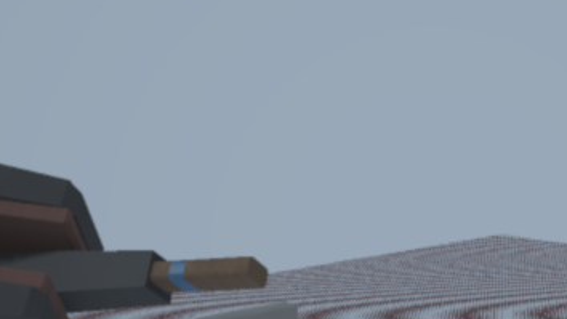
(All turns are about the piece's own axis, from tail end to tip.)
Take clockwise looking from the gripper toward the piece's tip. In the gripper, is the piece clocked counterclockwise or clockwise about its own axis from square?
clockwise

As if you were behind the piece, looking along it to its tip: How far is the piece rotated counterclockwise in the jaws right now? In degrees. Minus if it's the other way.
-7
